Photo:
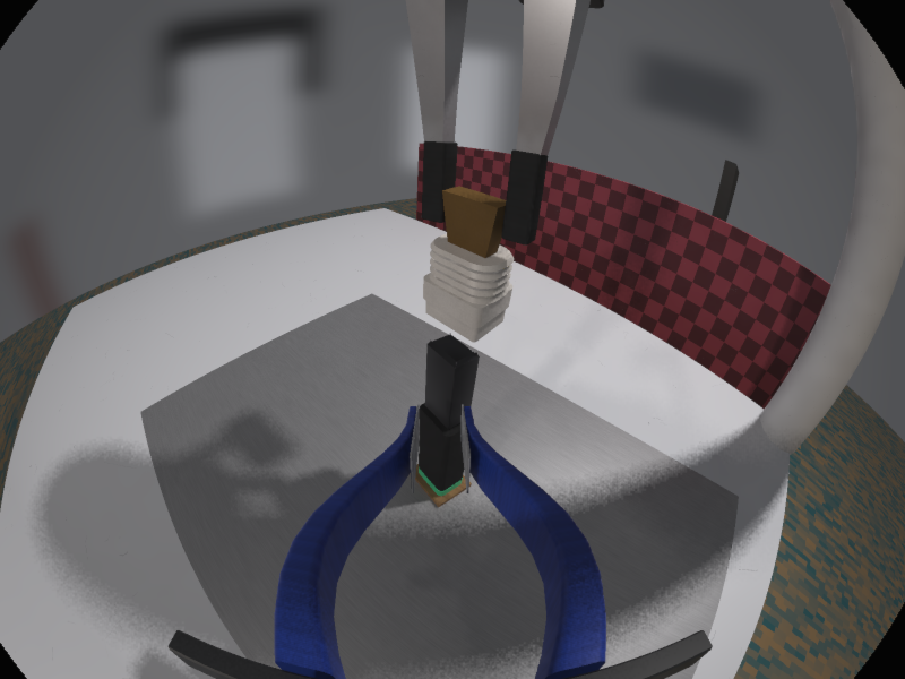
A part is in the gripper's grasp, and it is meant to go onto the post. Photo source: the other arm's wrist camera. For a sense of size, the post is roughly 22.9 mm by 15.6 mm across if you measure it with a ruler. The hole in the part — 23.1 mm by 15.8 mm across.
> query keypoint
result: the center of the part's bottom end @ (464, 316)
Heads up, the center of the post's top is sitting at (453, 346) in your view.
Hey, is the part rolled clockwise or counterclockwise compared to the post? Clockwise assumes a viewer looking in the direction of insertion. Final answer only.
Counterclockwise
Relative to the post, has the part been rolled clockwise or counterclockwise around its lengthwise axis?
Counterclockwise
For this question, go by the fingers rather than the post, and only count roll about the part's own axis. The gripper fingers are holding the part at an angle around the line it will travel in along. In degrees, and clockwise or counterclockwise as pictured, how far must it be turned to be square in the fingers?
8 degrees, counterclockwise
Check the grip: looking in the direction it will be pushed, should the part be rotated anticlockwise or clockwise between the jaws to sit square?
It should be rotated anticlockwise between the jaws.
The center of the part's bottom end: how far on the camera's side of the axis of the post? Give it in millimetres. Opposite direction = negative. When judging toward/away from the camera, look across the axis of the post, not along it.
-3.4
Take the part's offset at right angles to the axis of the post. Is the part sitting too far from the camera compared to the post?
Yes
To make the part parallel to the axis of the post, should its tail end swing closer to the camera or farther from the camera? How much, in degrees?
6 degrees farther
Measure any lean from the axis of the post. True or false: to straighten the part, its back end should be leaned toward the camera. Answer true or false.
false
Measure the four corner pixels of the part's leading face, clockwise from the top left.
(424, 312), (456, 293), (504, 320), (474, 343)
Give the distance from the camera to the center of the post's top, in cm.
16.2 cm
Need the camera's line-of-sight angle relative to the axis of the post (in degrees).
53
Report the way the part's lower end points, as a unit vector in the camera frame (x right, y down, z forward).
[-0.04, 0.73, 0.68]
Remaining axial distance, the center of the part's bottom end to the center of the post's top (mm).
16.0 mm
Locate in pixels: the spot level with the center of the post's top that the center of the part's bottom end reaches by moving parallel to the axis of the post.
(461, 343)
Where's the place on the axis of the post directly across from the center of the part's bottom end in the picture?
(455, 319)
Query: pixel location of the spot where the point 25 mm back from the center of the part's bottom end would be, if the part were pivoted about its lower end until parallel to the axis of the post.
(469, 267)
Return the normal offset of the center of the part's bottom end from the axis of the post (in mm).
5.2
